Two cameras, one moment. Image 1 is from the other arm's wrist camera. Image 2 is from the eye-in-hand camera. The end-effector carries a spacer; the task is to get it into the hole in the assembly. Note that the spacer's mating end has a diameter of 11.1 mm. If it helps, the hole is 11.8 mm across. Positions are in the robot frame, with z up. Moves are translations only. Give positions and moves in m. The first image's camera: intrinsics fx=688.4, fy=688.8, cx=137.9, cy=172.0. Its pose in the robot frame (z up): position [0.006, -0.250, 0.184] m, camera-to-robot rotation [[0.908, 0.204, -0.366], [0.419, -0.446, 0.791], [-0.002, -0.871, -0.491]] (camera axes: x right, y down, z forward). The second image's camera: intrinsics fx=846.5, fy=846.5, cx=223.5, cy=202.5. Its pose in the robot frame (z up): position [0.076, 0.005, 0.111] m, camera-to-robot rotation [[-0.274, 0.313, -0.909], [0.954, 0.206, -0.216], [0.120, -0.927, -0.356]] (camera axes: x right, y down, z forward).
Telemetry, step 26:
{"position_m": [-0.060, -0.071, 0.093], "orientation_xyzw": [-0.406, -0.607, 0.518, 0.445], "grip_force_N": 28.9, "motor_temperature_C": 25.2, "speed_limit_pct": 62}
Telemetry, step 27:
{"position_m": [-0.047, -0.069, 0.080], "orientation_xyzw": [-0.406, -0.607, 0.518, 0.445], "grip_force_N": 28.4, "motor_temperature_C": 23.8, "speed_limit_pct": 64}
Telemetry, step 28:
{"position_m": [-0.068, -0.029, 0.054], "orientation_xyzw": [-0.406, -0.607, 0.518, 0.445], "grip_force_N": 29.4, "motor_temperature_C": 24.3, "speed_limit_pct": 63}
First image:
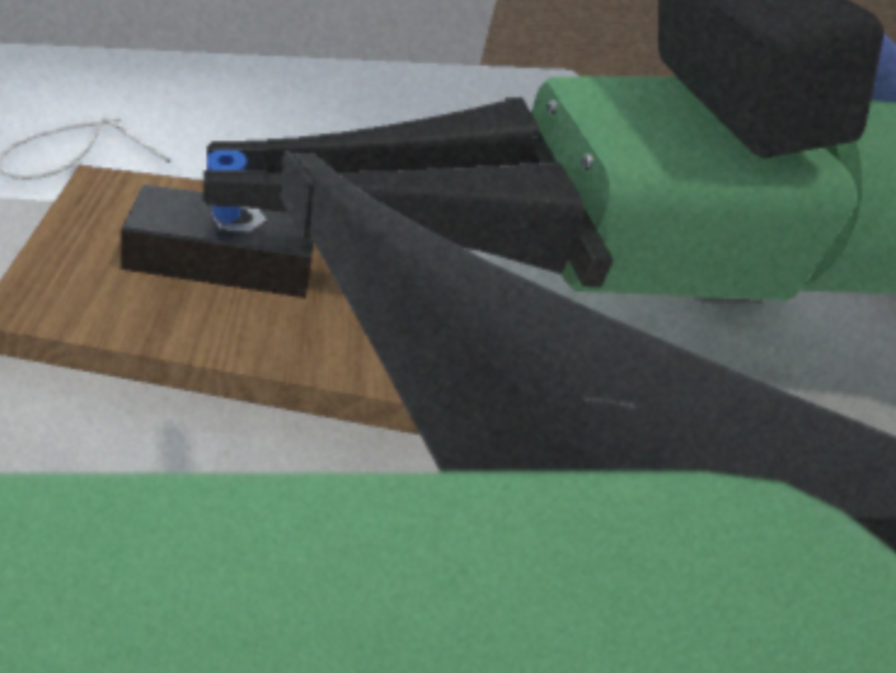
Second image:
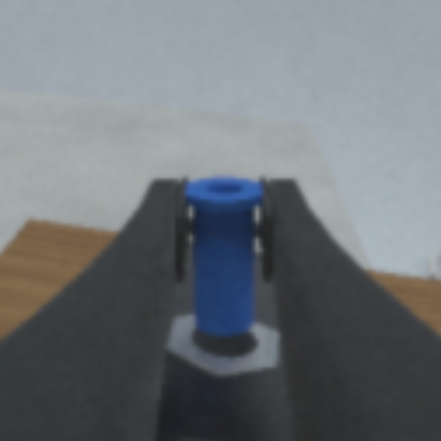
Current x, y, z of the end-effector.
[-0.068, -0.029, 0.054]
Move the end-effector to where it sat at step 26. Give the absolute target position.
[-0.060, -0.071, 0.093]
